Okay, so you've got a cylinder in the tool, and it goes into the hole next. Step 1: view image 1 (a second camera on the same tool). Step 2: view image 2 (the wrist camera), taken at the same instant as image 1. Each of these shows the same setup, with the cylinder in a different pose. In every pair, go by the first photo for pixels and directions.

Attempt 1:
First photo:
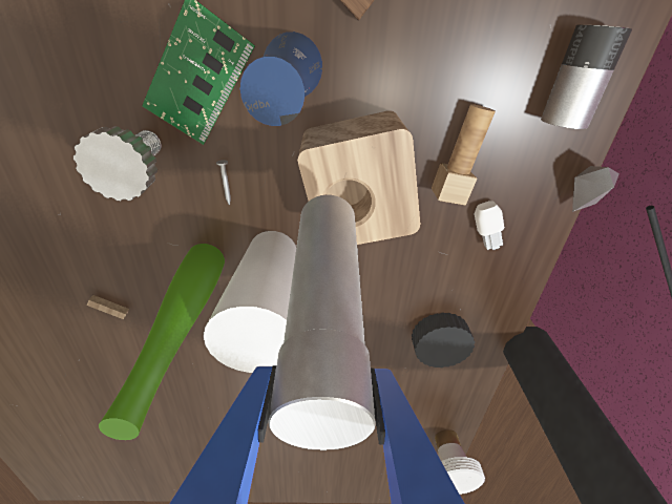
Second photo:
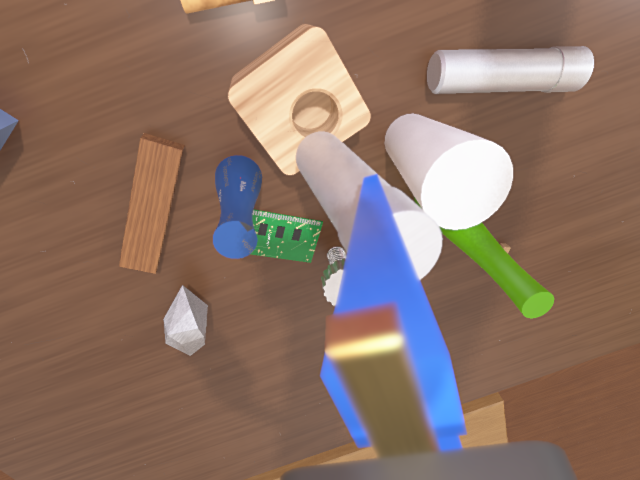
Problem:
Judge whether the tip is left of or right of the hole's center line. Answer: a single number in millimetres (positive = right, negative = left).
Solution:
-11.2
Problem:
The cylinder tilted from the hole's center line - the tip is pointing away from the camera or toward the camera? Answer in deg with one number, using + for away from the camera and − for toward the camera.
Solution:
-5.5
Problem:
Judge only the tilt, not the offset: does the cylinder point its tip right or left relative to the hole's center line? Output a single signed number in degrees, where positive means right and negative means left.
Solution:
1.1
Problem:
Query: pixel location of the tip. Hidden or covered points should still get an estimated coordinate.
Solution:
x=327, y=216
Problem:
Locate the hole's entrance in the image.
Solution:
x=347, y=204
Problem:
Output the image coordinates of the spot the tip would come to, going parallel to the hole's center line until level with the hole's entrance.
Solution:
x=327, y=192

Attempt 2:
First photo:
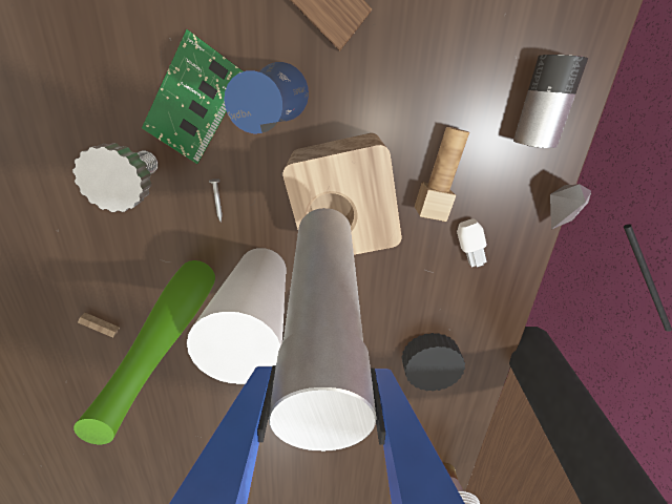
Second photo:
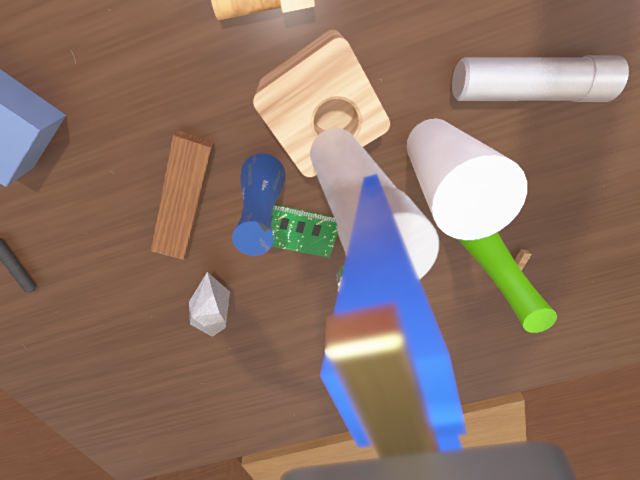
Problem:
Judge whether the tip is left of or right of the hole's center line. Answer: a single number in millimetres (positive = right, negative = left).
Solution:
-3.4
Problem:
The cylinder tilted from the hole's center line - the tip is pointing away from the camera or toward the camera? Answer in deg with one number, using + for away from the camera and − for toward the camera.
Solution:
-6.5
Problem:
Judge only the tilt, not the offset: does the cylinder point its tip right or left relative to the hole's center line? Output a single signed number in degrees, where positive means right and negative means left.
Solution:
-0.8
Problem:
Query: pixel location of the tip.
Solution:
x=324, y=230
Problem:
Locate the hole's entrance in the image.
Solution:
x=331, y=216
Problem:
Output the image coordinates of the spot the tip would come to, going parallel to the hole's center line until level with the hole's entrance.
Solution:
x=325, y=207

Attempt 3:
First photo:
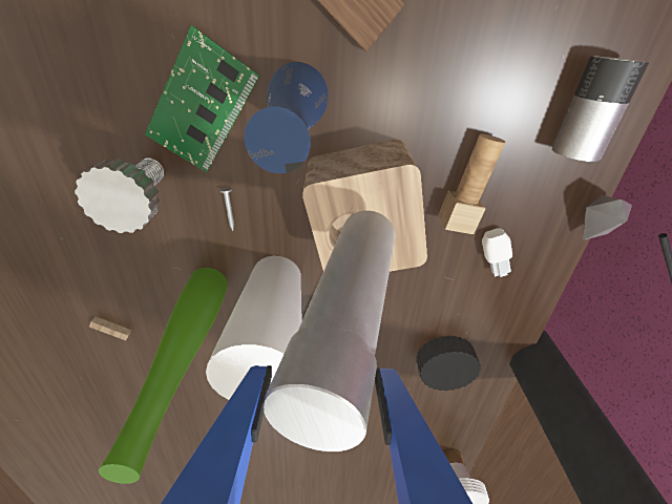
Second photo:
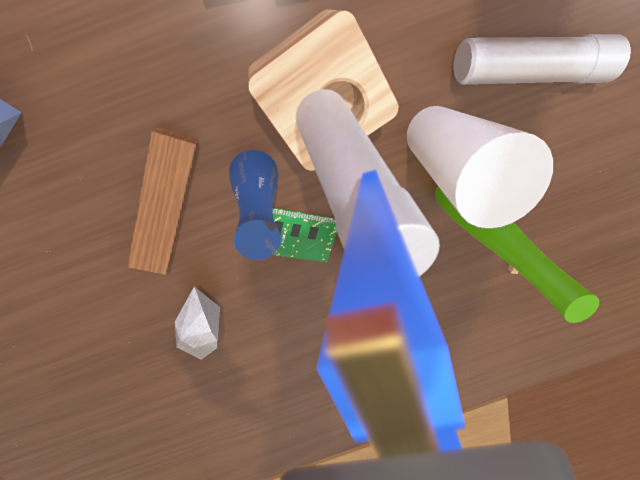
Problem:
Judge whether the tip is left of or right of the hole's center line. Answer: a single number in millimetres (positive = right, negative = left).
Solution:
8.6
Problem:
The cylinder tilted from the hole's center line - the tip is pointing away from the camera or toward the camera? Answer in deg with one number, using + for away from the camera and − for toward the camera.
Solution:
2.1
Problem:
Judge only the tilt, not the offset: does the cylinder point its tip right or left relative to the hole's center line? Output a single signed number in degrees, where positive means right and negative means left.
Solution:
12.8
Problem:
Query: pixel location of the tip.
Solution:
x=369, y=232
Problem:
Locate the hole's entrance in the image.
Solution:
x=353, y=237
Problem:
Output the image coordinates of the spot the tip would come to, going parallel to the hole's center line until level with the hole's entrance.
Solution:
x=366, y=216

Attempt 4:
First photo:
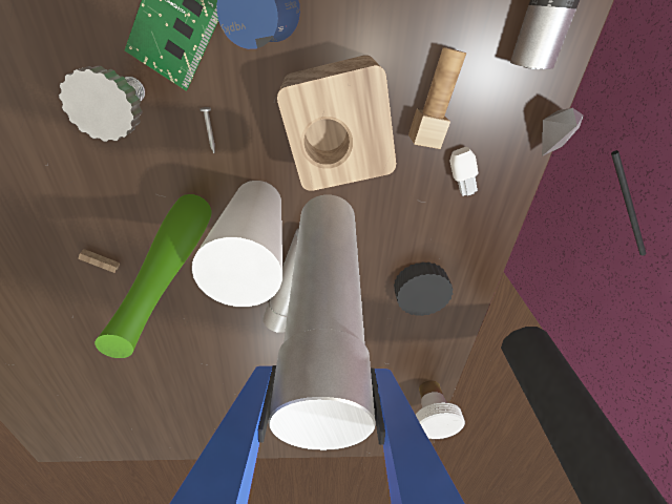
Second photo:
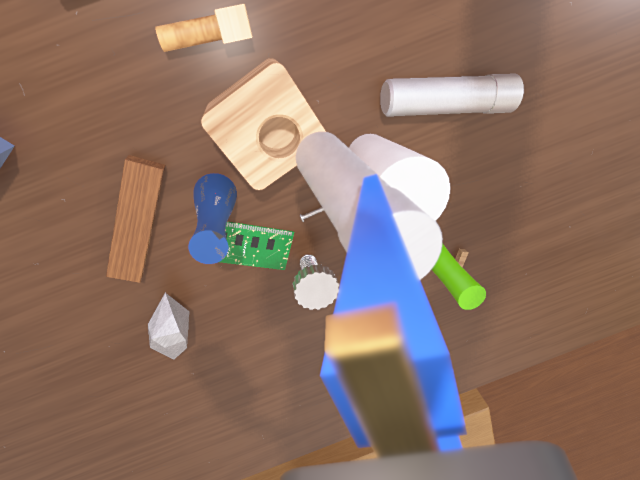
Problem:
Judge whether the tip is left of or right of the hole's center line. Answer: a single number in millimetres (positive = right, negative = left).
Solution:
-1.8
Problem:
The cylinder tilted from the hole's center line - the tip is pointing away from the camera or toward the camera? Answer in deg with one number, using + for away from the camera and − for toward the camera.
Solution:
-3.1
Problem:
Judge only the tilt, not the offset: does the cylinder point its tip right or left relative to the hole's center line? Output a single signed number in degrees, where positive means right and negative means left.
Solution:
2.5
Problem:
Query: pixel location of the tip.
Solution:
x=327, y=216
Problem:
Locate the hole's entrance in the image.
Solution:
x=326, y=143
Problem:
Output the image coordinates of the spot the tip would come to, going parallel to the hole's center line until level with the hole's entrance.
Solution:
x=325, y=169

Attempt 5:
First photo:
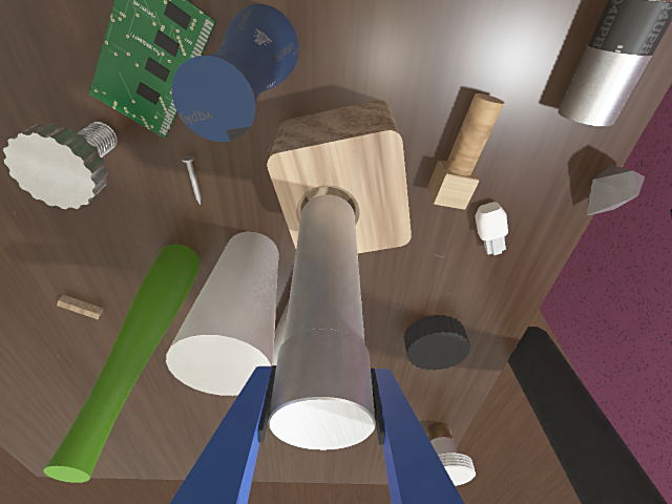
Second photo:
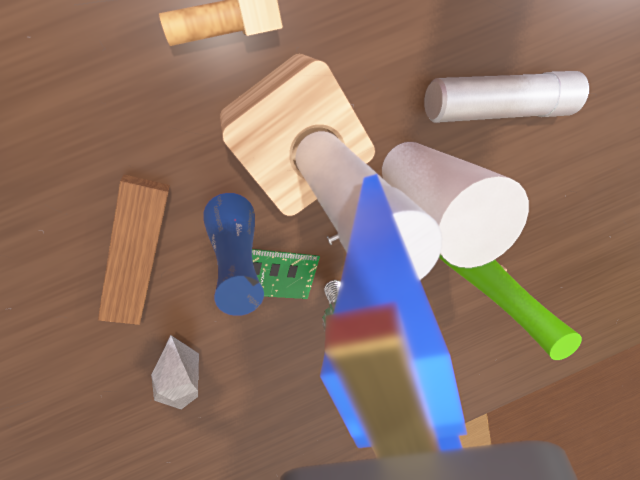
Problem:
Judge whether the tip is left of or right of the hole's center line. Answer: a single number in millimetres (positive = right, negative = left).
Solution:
0.0
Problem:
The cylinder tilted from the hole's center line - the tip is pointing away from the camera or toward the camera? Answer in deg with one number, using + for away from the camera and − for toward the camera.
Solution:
0.0
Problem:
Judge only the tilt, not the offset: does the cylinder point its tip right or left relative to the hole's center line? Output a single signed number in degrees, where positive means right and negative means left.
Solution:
0.0
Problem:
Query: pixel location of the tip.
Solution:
x=327, y=216
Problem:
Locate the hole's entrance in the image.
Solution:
x=327, y=213
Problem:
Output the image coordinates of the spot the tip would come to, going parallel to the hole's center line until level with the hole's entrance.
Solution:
x=327, y=213

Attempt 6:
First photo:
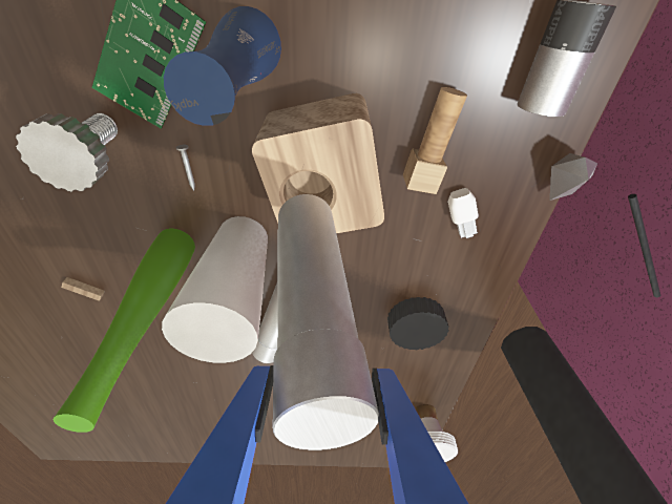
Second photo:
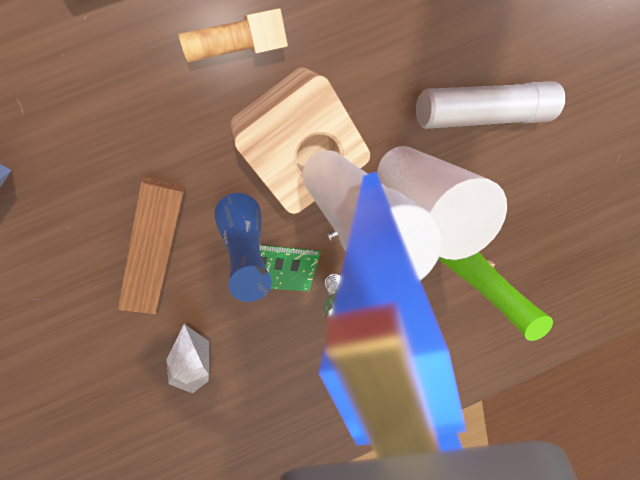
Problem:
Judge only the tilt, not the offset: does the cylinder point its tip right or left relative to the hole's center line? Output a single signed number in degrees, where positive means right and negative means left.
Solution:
-6.8
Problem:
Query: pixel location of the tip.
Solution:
x=305, y=216
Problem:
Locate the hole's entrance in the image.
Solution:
x=308, y=195
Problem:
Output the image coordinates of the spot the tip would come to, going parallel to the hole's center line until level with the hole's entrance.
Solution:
x=308, y=190
